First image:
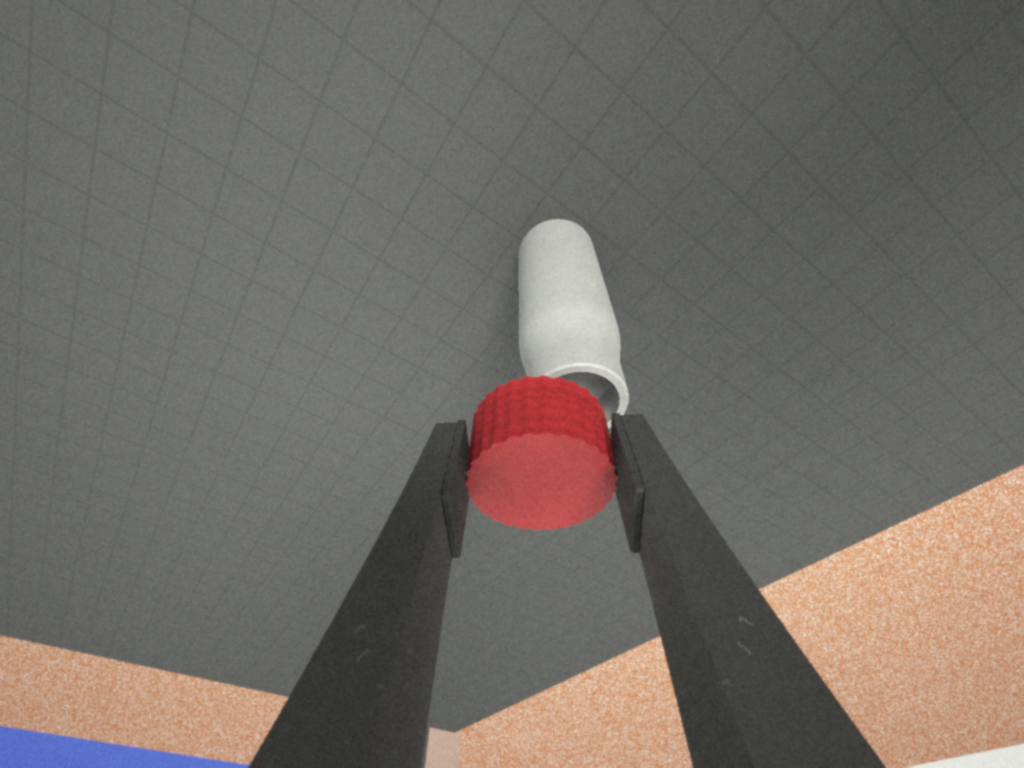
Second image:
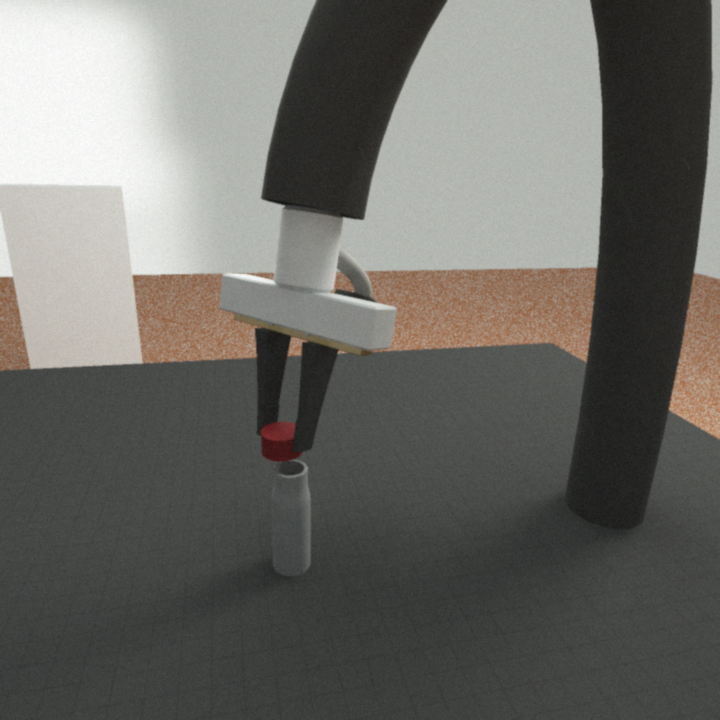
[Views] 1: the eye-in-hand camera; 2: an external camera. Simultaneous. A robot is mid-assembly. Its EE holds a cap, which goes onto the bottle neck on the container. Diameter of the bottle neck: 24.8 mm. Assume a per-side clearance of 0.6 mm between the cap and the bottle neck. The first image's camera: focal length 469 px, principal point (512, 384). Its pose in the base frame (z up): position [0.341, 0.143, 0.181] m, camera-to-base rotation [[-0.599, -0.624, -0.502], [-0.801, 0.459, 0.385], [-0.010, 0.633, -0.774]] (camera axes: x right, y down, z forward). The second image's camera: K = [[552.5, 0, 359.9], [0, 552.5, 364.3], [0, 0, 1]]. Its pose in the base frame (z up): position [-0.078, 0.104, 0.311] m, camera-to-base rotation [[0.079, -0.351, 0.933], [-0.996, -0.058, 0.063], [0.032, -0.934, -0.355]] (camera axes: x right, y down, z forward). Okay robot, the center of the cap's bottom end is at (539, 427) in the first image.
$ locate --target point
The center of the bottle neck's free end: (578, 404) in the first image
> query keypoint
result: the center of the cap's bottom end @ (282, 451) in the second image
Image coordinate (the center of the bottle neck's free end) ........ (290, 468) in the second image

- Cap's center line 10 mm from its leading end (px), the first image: (540, 460)
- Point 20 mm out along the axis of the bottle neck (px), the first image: (587, 466)
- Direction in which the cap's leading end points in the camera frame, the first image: [0.02, -0.63, 0.77]
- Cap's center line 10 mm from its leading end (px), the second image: (282, 439)
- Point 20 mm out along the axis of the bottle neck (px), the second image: (290, 444)
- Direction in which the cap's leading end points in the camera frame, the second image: [-0.02, 0.94, 0.35]
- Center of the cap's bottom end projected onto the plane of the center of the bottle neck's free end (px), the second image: (282, 462)
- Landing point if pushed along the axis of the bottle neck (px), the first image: (537, 400)

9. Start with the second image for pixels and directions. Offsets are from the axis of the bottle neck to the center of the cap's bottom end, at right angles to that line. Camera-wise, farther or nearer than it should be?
Farther

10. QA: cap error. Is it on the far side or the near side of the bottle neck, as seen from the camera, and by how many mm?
Far side, 8.3 mm
